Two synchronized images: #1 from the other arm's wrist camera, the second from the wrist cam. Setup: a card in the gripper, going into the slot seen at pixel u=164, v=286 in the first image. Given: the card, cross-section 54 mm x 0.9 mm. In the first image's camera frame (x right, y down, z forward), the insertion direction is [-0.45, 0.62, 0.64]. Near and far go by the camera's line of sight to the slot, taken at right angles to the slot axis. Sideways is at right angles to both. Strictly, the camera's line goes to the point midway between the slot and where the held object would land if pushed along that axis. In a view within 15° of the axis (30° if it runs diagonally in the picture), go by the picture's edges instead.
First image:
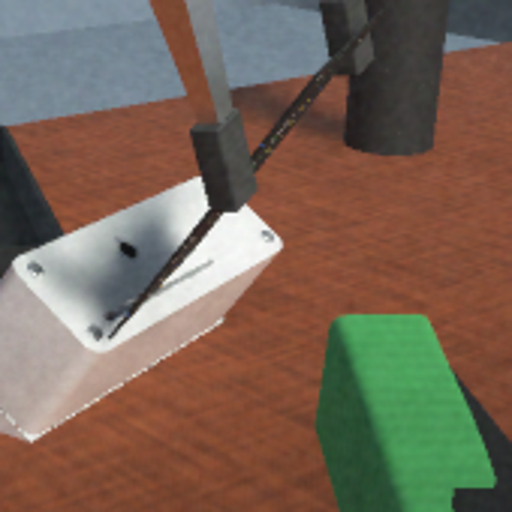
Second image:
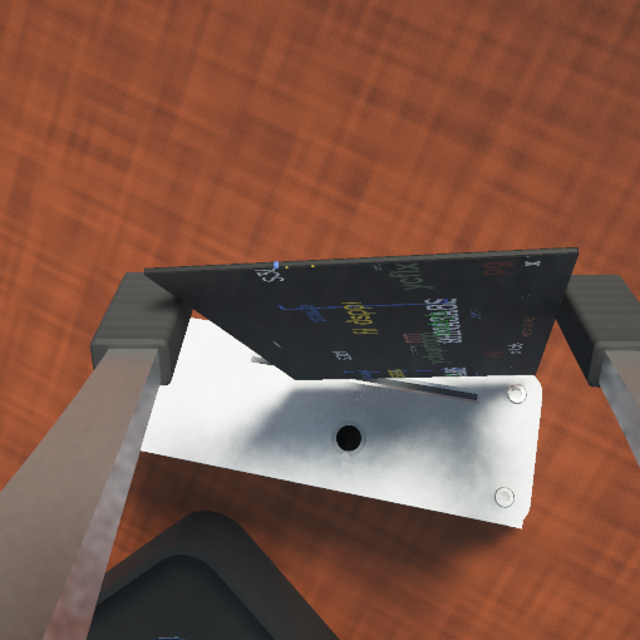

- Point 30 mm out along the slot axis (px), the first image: (225, 210)
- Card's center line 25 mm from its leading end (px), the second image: (401, 354)
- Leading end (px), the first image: (152, 292)
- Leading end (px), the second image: (412, 376)
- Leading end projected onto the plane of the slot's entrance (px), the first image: (142, 304)
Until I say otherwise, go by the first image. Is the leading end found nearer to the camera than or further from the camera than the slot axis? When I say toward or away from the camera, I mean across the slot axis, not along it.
Nearer
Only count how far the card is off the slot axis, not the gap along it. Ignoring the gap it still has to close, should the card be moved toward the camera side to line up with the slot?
No
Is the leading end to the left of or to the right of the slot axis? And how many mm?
1.4 mm left
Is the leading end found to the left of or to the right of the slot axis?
Left
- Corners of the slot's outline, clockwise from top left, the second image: (254, 356), (473, 393), (473, 399), (252, 362)
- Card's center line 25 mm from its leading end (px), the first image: (204, 227)
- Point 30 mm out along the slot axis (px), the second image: (337, 352)
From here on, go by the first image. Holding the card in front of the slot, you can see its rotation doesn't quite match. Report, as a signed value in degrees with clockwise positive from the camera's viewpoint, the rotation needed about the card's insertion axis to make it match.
+11 degrees
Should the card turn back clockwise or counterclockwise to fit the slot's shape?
clockwise
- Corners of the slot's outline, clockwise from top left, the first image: (107, 314), (211, 258), (214, 261), (111, 319)
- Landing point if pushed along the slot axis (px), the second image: (414, 379)
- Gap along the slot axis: 4.9 mm
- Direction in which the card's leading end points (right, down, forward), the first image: [-0.45, 0.62, 0.64]
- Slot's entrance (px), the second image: (360, 377)
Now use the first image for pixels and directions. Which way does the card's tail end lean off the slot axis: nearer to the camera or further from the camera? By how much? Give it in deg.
0°
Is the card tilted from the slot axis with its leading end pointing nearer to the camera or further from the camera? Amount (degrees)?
0°
